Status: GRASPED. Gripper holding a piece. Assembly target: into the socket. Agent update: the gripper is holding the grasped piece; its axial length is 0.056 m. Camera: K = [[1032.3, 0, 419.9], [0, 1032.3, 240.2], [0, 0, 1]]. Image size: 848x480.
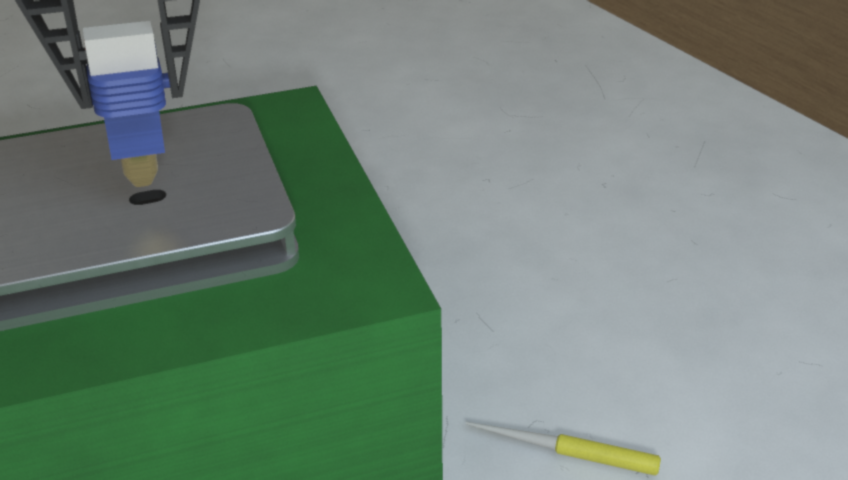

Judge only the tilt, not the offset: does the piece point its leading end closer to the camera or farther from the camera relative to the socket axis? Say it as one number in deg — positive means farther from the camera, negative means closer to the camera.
4

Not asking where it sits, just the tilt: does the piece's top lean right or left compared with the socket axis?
right

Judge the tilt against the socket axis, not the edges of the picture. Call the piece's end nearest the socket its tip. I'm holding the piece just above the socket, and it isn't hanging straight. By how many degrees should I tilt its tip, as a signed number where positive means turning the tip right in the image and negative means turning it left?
2°

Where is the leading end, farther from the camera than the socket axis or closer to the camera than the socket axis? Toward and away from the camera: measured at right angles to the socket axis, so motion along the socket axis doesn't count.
closer

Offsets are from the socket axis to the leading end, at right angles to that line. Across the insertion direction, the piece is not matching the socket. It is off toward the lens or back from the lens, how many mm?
Toward the lens, 7.6 mm.
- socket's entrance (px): (147, 197)
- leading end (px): (142, 183)
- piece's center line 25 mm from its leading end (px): (132, 118)
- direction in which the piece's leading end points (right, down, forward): [-0.03, 0.78, 0.62]
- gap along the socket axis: 10.3 mm
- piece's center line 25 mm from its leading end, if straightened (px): (129, 116)
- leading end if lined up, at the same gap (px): (142, 171)
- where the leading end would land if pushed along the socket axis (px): (148, 208)
